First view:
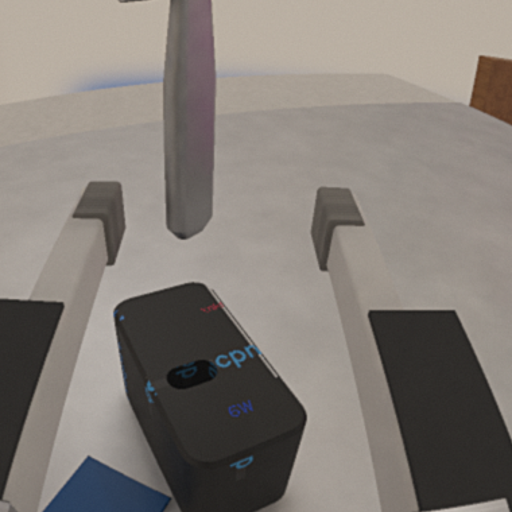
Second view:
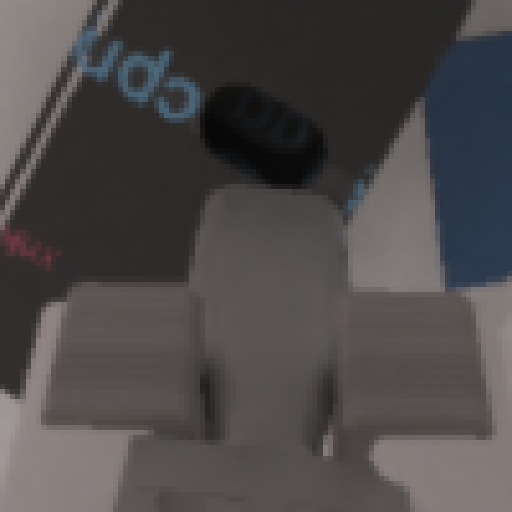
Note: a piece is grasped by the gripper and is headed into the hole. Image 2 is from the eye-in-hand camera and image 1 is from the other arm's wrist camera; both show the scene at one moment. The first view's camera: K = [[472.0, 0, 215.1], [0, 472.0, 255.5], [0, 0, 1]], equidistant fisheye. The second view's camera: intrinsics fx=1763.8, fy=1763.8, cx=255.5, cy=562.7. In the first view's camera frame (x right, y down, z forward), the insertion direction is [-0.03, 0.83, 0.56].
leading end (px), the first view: [189, 232]
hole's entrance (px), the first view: [192, 374]
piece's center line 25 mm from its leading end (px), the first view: [189, 151]
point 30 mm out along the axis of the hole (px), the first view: [191, 314]
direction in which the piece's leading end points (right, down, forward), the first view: [-0.03, 0.83, 0.56]
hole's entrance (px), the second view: [262, 138]
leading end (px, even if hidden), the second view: [272, 214]
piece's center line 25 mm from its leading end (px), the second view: [271, 262]
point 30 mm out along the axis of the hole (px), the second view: [260, 173]
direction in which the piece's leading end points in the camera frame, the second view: [0.01, -0.38, 0.93]
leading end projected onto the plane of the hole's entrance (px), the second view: [275, 132]
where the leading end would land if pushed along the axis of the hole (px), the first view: [191, 378]
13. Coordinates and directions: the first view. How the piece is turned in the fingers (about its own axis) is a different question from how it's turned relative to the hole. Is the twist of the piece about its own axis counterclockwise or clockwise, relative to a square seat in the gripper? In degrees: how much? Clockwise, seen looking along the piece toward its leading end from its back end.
5 deg clockwise
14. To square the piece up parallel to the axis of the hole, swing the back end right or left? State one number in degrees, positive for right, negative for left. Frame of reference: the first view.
0
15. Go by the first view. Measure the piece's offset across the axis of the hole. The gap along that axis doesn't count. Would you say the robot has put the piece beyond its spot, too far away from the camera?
No
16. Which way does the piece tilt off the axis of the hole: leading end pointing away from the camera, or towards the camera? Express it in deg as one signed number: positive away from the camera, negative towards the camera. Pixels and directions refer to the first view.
0
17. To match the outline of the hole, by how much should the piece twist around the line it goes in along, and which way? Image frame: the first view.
Clockwise, 23°.
